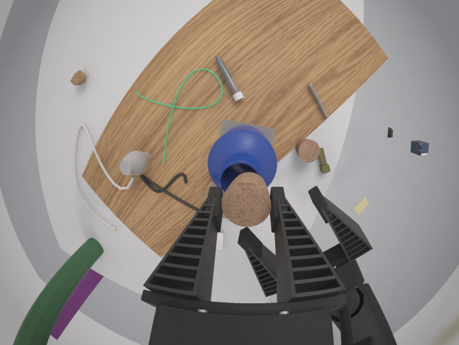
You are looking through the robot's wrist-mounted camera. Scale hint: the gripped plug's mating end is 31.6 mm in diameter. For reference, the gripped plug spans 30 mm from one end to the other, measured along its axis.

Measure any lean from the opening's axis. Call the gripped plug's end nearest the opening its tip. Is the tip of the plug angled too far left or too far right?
Too far right

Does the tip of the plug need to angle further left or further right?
Further left

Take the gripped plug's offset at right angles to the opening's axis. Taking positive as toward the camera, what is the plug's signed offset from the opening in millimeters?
-4.0 mm

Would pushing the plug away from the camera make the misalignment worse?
Yes

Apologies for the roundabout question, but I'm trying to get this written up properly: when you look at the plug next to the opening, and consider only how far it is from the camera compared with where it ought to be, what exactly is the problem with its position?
It's too far from the camera

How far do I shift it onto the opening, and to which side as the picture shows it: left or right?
7.8 mm to the left

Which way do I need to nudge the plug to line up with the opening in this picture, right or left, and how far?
Left, 7.8 mm
